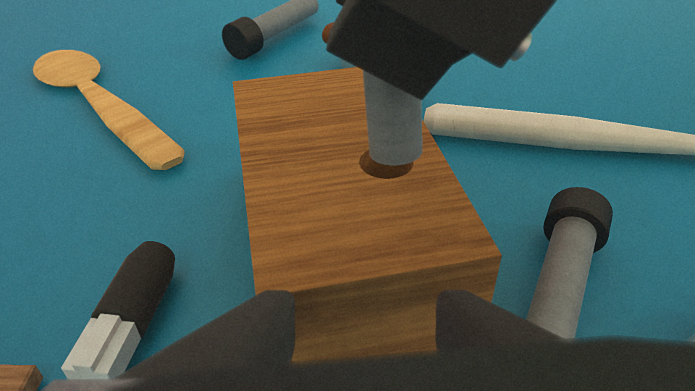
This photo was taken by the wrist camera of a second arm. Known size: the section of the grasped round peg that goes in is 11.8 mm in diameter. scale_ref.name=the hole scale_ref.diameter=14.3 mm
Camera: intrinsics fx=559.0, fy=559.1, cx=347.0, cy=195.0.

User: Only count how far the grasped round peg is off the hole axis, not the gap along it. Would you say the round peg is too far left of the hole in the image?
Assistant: No

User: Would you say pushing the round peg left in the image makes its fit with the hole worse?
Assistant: No

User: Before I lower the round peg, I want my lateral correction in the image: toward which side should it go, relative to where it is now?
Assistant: The left.

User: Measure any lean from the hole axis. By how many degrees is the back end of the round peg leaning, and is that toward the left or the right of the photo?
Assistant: 5°, toward the left.

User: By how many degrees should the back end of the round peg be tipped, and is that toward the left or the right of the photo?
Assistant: 5°, toward the right.

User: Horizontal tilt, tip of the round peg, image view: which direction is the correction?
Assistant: Left

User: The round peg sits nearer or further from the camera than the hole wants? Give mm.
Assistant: Nearer, 17 mm.

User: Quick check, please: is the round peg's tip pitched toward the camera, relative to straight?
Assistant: Yes

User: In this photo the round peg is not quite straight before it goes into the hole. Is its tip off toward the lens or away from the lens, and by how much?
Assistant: Toward the lens, 6°
